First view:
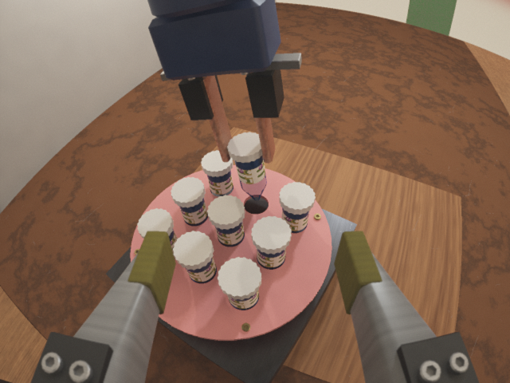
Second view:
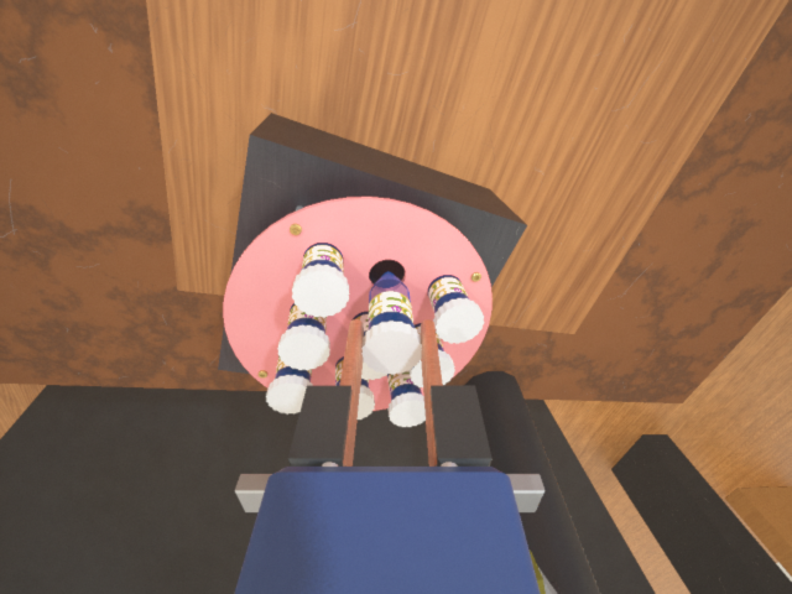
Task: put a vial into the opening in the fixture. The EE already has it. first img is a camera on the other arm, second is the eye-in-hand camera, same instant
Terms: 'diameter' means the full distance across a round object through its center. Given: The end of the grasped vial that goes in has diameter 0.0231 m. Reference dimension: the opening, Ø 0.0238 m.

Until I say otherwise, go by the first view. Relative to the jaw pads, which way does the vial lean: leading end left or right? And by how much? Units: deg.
left, 3°

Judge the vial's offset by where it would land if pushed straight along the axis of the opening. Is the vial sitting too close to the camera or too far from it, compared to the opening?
Too far

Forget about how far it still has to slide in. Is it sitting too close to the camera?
No

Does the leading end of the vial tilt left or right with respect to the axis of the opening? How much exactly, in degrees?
right, 5°
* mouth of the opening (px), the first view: [256, 204]
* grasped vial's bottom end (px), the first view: [256, 198]
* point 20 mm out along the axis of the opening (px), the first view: [255, 189]
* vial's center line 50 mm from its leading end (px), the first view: [248, 158]
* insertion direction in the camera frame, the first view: [0.04, 0.66, 0.75]
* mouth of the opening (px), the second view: [387, 275]
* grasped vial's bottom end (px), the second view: [388, 275]
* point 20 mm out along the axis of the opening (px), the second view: [391, 293]
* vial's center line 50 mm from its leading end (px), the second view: [391, 330]
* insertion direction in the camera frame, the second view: [-0.13, -0.57, 0.81]
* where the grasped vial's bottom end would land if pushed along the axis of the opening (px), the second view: [387, 271]
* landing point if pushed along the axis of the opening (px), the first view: [256, 201]
